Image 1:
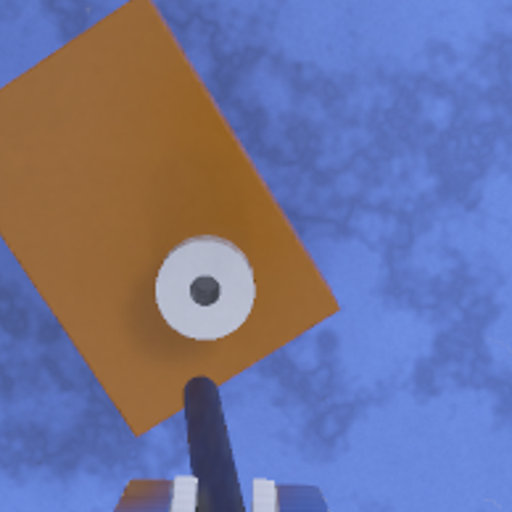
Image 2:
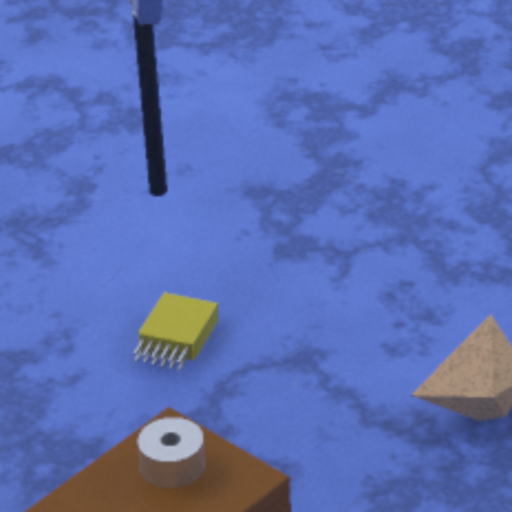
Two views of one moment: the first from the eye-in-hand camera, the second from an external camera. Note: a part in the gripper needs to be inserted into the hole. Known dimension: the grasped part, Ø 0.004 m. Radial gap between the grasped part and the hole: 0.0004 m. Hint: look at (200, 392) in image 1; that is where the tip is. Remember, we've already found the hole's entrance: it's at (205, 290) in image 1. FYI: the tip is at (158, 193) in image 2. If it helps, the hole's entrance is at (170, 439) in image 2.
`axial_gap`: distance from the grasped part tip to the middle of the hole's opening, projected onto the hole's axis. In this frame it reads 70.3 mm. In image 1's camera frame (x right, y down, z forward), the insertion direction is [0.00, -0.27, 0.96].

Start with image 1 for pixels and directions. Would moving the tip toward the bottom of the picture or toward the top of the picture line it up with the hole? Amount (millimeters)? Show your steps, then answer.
Tip at (200, 392), hole at (205, 290)
Gap along the axis ≈ 70.3 mm
Pushed straight in, it lands at (211, 303)
Its miss has a component of 13.2 px toward the bottom of the picture
Scale that way ≈ 6.4 px/mm
Offset = 13.2 / 6.4 = 2.1 mm
So: 2.1 mm up
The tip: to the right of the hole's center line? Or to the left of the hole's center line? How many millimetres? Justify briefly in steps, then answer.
Tip at (200, 392), hole at (205, 290)
Gap along the axis ≈ 70.3 mm
Pushed straight in, it lands at (211, 303)
Its miss has a component of 6.7 px right
Scale that way ≈ 6.39 px/mm
Offset = 6.7 / 6.39 = 1.0 mm
So: 1.0 mm right
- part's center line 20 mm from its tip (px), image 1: (207, 433)
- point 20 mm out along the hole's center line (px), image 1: (202, 309)
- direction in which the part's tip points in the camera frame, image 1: [-0.06, -0.27, 0.96]
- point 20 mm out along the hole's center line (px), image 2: (165, 374)
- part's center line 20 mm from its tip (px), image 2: (151, 113)
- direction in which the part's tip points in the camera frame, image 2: [0.01, 0.82, 0.57]
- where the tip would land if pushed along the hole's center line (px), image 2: (178, 434)
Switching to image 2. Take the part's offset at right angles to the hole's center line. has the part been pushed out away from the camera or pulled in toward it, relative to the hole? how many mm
pushed out away from the camera, 1.4 mm
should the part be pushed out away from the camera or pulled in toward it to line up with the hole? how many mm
pulled in toward the camera, 1.4 mm
